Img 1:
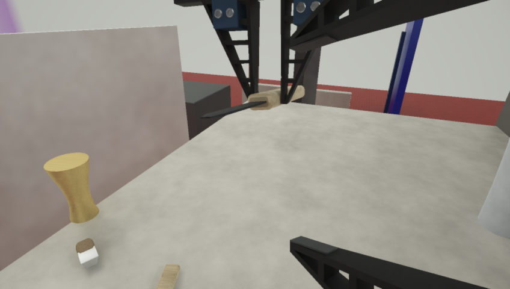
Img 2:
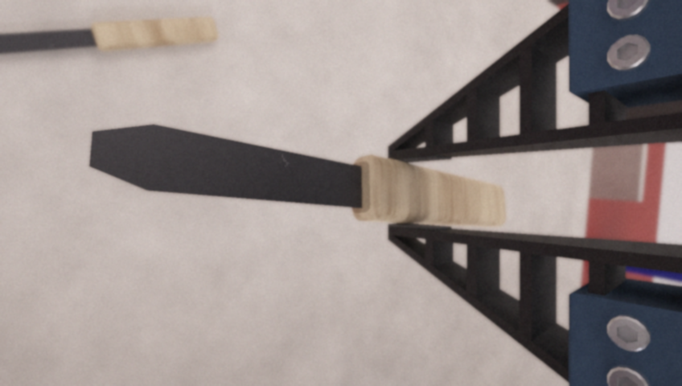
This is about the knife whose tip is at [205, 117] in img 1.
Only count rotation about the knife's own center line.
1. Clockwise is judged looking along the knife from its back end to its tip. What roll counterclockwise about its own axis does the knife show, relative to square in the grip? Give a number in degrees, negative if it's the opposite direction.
-6
